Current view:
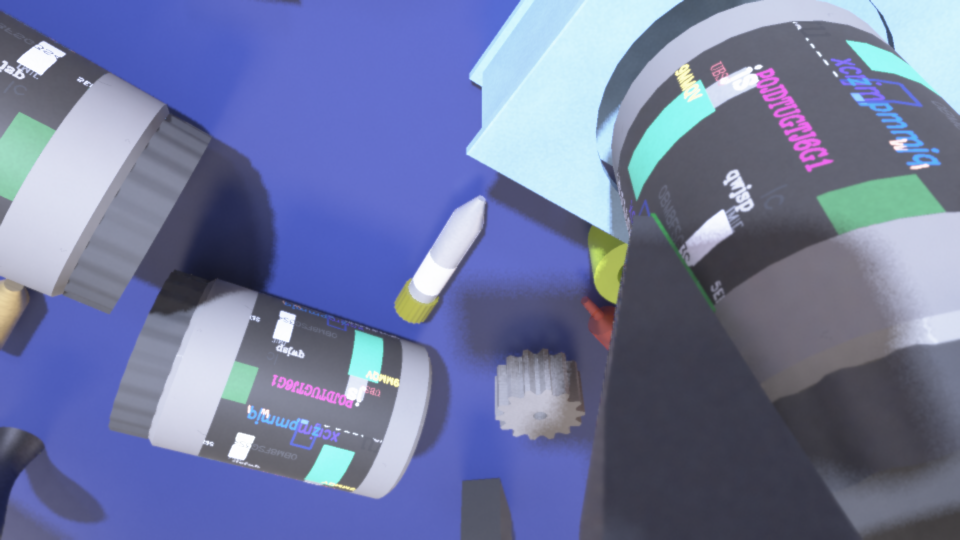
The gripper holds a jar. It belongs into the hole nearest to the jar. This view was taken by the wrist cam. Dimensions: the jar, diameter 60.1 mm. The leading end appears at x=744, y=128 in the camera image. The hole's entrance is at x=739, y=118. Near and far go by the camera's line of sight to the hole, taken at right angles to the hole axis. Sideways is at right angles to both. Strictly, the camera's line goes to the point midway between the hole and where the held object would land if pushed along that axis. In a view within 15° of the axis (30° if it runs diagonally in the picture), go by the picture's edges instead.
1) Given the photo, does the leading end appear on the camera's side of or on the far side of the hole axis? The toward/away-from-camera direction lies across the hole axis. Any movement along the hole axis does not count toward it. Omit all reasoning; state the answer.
far side
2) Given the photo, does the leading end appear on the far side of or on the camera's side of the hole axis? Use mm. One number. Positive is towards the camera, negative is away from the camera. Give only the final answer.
-1.7
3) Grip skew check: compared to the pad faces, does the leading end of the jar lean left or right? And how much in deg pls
0°
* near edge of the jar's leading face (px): x=692, y=31
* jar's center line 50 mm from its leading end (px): x=827, y=286
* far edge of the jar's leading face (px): x=785, y=206
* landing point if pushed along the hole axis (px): x=741, y=124
